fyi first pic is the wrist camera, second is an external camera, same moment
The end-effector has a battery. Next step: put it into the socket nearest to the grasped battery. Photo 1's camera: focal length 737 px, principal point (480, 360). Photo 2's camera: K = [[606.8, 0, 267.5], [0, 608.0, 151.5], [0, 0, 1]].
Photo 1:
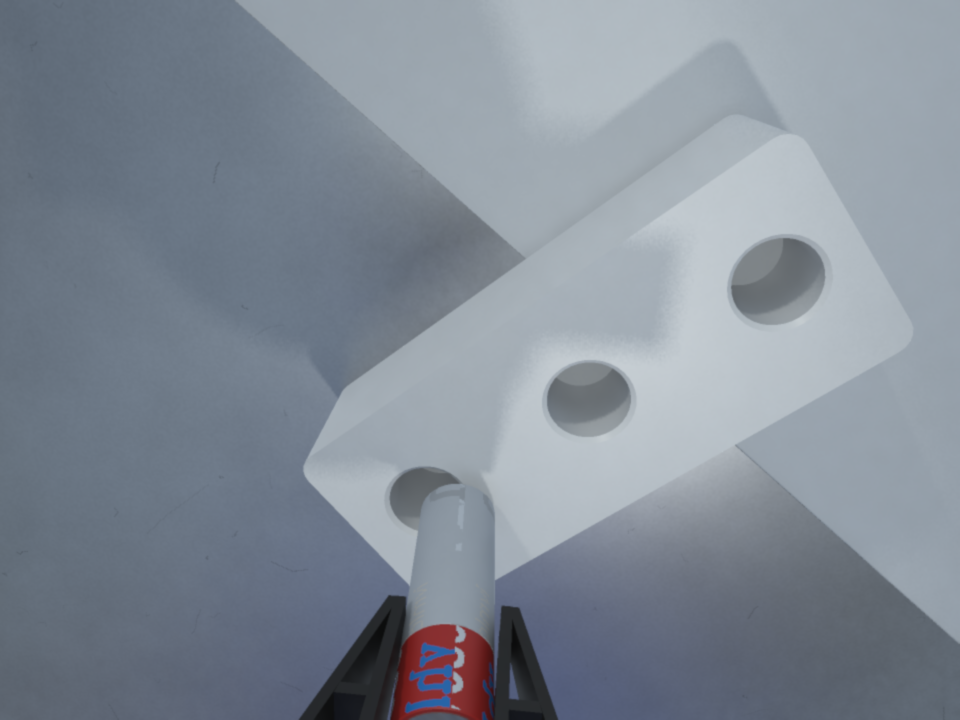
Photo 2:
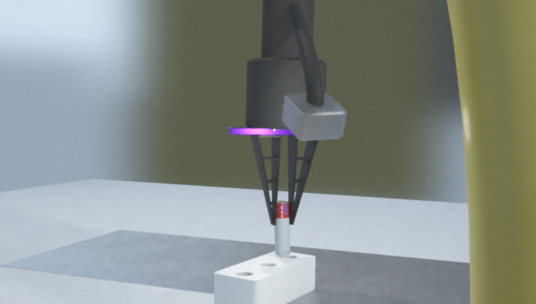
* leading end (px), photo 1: (457, 513)
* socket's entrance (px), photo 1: (427, 503)
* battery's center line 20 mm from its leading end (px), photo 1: (452, 586)
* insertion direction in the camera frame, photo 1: [0.06, -0.40, 0.91]
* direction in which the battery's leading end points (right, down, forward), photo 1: [0.02, -0.43, 0.90]
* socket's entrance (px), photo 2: (289, 256)
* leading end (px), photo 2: (282, 254)
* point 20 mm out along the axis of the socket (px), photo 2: (289, 235)
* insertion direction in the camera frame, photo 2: [-0.01, 1.00, 0.06]
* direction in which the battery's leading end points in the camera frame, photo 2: [0.04, 1.00, 0.05]
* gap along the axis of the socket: 2 mm
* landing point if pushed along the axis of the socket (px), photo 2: (282, 256)
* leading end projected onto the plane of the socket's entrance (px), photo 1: (458, 507)
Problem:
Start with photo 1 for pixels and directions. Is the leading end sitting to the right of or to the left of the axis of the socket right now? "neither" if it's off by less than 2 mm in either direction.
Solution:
right
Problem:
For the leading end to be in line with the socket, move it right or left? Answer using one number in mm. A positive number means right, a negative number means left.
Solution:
-6
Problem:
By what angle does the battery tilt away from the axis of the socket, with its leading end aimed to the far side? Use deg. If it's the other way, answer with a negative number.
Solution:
-1
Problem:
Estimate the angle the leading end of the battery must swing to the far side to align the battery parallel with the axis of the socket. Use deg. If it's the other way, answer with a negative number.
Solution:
1
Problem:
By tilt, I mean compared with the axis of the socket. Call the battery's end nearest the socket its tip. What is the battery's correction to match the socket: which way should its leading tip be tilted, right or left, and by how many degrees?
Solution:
Right, 3 degrees
